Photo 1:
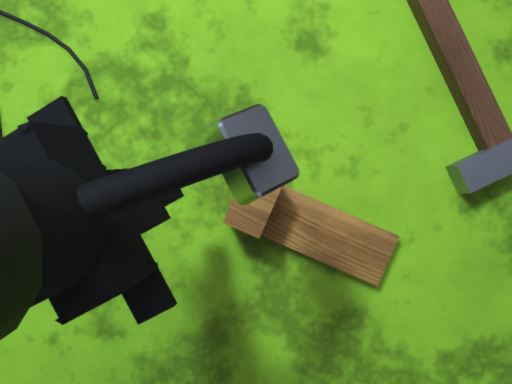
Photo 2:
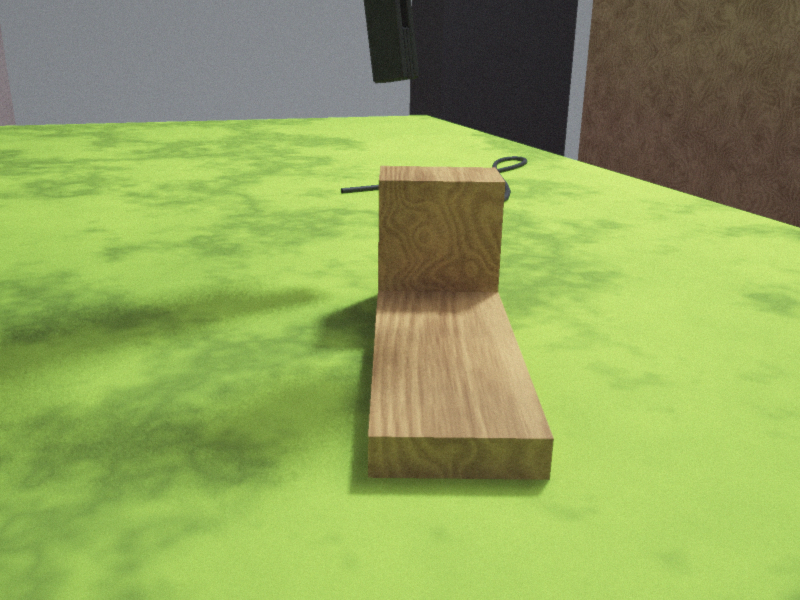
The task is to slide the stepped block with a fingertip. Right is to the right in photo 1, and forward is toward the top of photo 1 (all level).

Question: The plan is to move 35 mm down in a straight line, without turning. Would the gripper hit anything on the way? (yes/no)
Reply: no
